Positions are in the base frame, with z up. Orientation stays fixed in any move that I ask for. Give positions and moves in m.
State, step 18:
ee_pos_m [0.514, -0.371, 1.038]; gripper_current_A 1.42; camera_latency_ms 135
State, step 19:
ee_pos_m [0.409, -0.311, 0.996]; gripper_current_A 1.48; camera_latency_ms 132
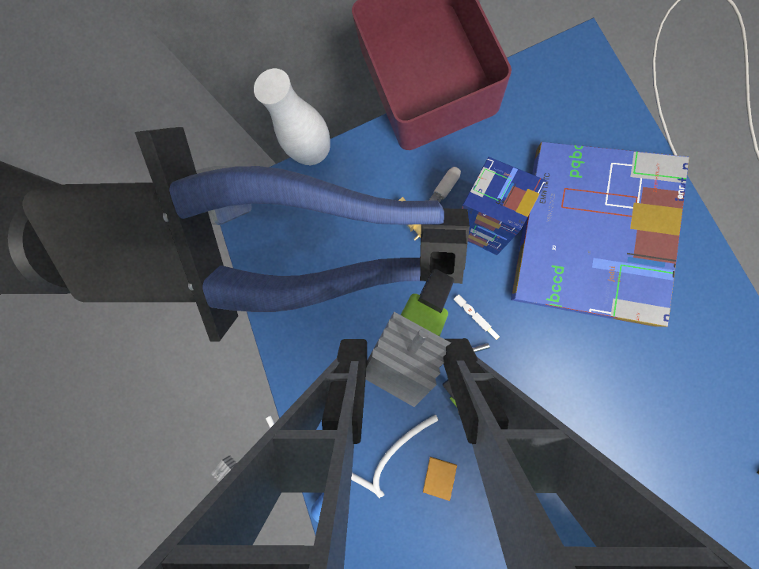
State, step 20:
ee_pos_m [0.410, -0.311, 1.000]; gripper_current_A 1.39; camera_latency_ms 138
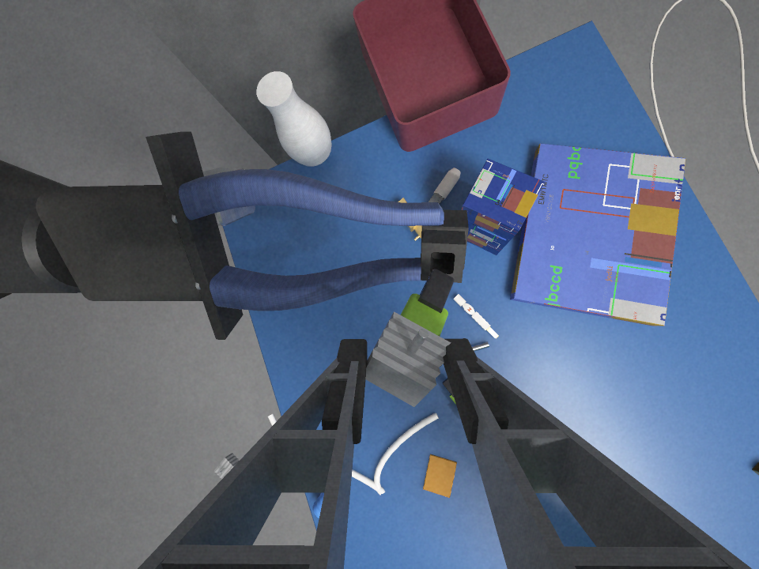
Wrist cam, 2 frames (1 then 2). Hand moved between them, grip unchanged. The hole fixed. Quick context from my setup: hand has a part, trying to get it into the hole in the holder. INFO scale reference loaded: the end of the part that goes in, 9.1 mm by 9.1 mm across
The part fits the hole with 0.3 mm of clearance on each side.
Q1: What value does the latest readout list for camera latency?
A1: 138 ms

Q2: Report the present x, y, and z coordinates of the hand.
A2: [0.410, -0.311, 1.000]

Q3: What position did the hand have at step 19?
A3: [0.409, -0.311, 0.996]
